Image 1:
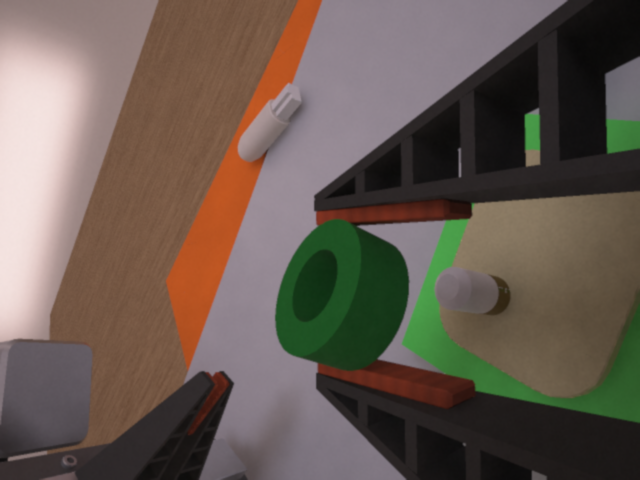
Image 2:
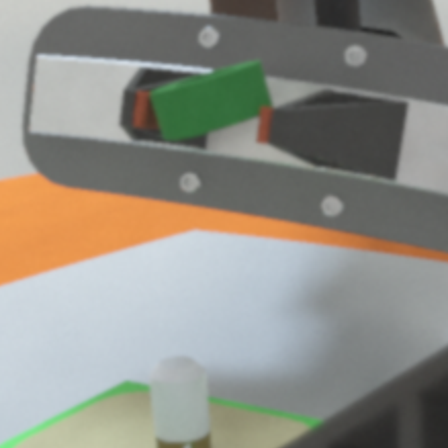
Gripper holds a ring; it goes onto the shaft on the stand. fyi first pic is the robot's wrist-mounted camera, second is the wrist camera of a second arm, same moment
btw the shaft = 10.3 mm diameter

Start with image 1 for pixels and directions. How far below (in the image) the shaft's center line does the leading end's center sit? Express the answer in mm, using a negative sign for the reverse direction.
5.4
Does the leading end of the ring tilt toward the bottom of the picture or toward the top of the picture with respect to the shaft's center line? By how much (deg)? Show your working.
Leading end at (361, 303)
10 mm back along its center line: (308, 282)
If it were straight, that would be at (309, 297)
The difference has a component of 13.9 px toward the top of the picture
At about 7.17 px/mm, that's 13.9 / 7.17 = 1.9 mm
Its back end leans asin(1.9 / 10) = 11° that way, so its leading end points toward the bottom of the picture
So: 11° down
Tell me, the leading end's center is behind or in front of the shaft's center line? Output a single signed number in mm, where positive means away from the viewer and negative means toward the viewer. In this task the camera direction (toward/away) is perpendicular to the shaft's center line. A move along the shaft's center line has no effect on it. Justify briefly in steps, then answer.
Image 1: leading end at (361, 303), shaft at (447, 287)
Image 2: leading end at (219, 123), shaft at (176, 361)
Let g be the gap along the axis, d the offset away from image 1's camera, and s the offset downward in image 1
s ≈ 5.4 mm
In image 1 it looks 12.0 mm out along the axis: 0.59 g + 0.81 d - 0.03 s = 12.0
In image 2 it looks 42.3 mm out along the axis: 0.95 g - 0.3 d - 0.14 s = 42.3
Solving: g = 40.7 mm, d = -14.6 mm
So: -14.6
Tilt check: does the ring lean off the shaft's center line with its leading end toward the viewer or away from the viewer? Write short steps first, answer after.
If it were straight, the ring would be seen about 46° from end-on
It's seen about 53° from end-on
Its back end leans 53 - 46 = 7° away from the viewer, so its leading end points toward the viewer
So: toward
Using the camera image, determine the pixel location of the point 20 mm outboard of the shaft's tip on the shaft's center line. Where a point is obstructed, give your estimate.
(388, 276)
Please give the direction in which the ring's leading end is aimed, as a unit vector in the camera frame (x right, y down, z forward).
[0.80, 0.36, 0.48]
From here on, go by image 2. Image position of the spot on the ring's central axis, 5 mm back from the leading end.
(211, 97)
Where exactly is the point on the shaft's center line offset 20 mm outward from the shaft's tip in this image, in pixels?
(167, 252)
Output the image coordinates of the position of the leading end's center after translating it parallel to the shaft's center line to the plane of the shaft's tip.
(232, 337)
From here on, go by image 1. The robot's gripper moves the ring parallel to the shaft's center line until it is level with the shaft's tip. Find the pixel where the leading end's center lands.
(503, 321)
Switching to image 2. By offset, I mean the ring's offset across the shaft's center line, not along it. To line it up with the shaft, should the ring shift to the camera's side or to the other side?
the camera's side
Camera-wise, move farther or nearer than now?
Nearer
